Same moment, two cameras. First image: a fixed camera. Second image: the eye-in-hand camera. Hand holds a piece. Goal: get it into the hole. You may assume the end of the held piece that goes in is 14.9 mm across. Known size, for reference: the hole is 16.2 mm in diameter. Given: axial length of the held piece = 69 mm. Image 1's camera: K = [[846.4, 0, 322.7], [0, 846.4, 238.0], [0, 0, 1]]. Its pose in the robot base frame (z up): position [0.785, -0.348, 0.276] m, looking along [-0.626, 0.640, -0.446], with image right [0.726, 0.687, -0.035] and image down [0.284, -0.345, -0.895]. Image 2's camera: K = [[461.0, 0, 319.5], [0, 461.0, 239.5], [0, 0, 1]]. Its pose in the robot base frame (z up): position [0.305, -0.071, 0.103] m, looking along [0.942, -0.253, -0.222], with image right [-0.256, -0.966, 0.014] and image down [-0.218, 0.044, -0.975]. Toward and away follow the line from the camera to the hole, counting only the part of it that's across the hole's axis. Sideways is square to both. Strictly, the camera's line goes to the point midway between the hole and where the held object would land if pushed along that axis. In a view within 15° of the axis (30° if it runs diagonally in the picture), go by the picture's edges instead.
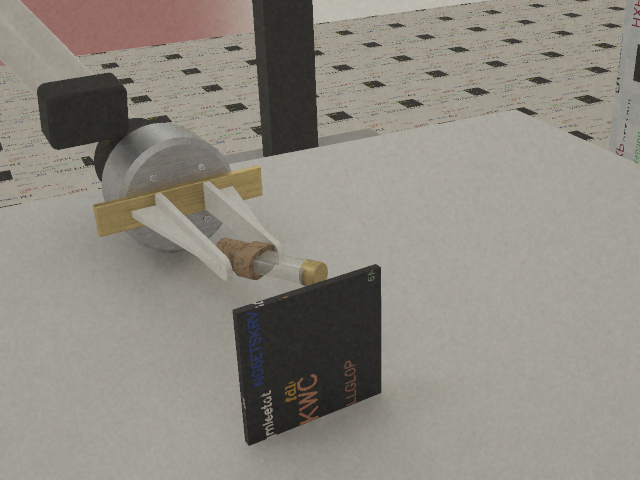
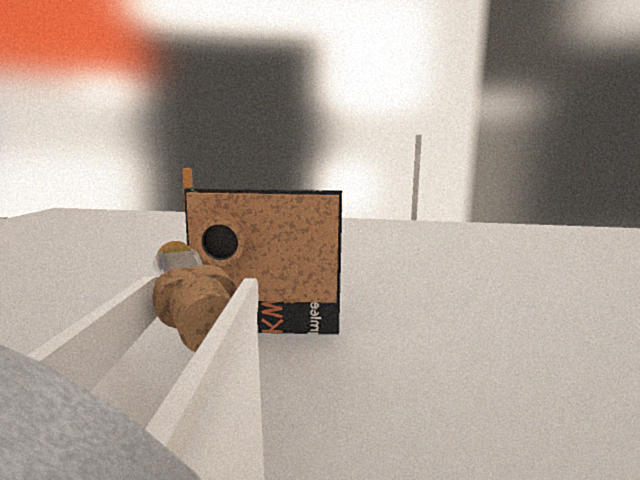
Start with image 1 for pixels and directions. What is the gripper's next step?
Tilt the piece's rear end 22° toward the top of the picture and 16° further from the camera, pivoting on its tip. Shift the piece 9.2 mm toward the bottom of the picture and 7.1 mm nearer to the camera. Then slide it straight in.
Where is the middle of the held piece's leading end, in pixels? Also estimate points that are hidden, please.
(320, 275)
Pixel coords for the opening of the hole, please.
(332, 307)
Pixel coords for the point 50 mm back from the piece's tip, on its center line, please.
(248, 258)
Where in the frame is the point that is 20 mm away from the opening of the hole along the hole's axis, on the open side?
(312, 291)
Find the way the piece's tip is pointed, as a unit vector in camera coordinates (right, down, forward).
[0.84, 0.17, -0.52]
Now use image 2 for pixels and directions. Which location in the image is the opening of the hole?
(219, 242)
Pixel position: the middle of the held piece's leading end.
(174, 257)
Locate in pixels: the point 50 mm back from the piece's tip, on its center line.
(198, 301)
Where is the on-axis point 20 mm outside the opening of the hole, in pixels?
(209, 252)
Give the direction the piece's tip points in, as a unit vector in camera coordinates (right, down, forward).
[-0.43, -0.25, 0.87]
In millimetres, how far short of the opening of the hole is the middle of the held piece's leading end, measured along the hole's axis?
31.1 mm
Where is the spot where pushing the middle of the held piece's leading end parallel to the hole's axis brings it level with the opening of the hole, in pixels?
(195, 240)
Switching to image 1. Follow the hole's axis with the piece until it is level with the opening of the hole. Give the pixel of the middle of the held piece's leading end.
(351, 299)
